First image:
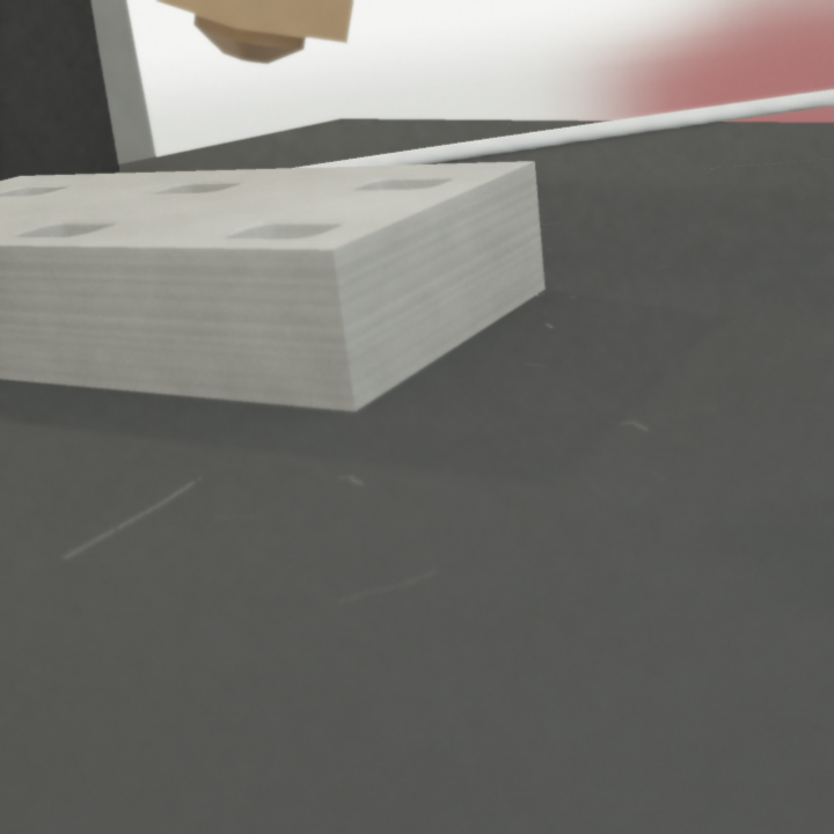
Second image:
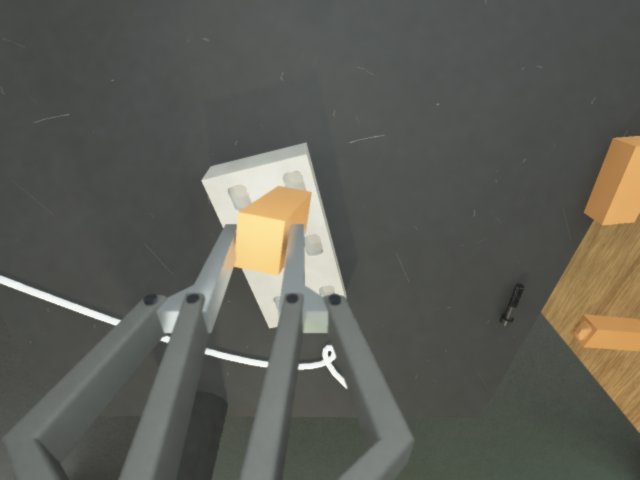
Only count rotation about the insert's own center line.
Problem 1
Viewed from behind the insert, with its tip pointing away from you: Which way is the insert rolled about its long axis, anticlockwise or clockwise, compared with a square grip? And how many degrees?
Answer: 9° clockwise
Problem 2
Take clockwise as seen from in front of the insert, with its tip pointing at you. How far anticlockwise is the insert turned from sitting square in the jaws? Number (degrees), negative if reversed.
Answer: 9
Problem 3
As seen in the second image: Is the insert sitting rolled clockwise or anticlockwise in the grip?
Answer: clockwise
